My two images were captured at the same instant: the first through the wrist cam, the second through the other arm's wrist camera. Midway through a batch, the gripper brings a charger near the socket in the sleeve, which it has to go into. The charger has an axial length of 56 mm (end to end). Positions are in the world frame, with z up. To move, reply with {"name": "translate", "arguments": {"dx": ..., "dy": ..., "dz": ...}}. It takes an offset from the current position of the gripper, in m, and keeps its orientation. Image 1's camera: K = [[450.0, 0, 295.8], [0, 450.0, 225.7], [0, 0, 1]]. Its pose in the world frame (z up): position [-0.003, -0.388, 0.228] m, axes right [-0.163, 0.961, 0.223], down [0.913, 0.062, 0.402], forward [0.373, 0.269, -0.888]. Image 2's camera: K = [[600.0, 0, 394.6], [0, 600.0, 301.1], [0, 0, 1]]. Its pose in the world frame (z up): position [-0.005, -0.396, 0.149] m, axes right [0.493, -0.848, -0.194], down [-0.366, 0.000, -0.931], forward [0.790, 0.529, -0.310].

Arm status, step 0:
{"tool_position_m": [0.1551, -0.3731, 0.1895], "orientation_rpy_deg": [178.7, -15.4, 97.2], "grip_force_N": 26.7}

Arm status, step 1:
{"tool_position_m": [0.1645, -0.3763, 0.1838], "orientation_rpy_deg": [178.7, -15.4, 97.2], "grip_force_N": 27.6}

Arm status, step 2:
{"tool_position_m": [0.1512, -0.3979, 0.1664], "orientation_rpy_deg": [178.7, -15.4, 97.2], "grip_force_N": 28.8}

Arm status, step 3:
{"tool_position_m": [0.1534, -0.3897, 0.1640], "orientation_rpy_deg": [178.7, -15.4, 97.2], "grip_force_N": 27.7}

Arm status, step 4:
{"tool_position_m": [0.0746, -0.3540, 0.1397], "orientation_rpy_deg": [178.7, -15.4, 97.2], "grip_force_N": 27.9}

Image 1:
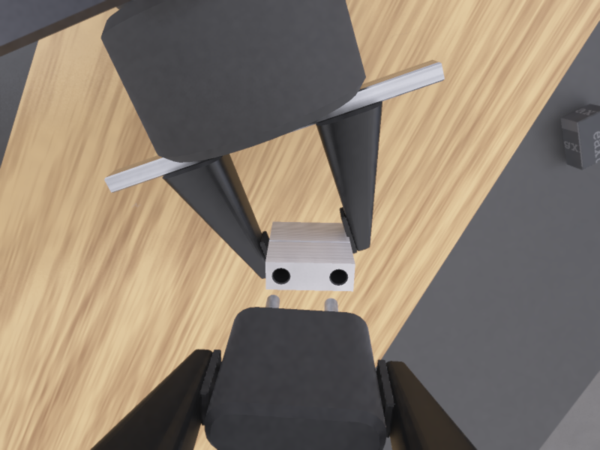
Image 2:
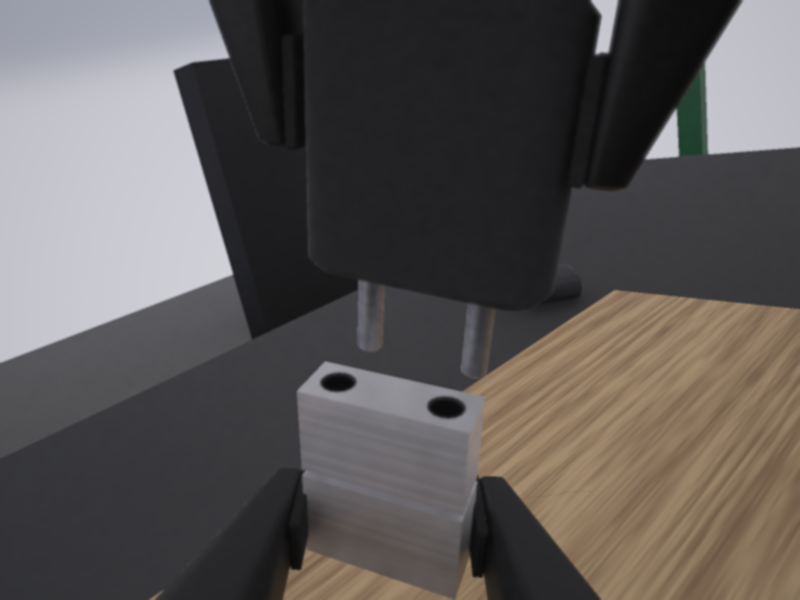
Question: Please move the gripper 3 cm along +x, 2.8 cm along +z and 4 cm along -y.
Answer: {"name": "translate", "arguments": {"dx": 0.0300, "dy": -0.0400, "dz": 0.0280}}
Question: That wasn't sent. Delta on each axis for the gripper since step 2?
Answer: [-0.0766, 0.0439, -0.0267]
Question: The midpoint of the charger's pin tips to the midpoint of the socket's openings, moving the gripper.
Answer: {"name": "translate", "arguments": {"dx": -0.0079, "dy": 0.0019, "dz": -0.0025}}
